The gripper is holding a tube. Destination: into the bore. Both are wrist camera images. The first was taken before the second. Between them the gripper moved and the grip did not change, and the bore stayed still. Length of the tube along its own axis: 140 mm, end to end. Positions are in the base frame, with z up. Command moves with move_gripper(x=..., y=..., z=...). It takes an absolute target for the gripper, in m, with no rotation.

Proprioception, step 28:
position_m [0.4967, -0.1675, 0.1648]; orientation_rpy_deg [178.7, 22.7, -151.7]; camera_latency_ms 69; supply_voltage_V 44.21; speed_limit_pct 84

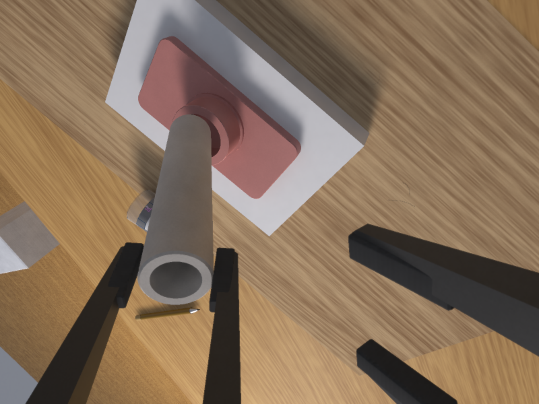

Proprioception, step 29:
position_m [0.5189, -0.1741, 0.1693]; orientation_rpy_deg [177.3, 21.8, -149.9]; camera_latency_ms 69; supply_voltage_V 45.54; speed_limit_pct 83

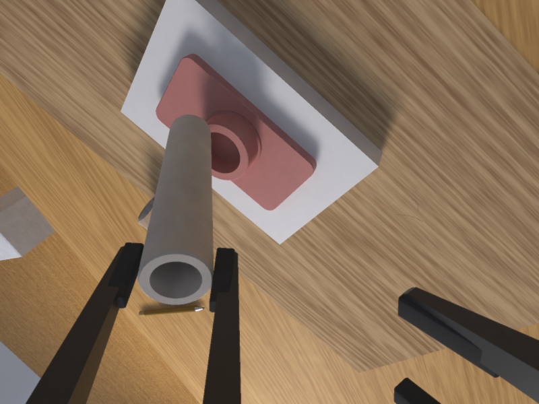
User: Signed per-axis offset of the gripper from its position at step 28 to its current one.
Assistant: [0.0222, -0.0066, 0.0045]

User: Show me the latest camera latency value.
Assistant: 69 ms

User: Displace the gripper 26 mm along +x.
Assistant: move_gripper(x=0.5449, y=-0.1741, z=0.1693)
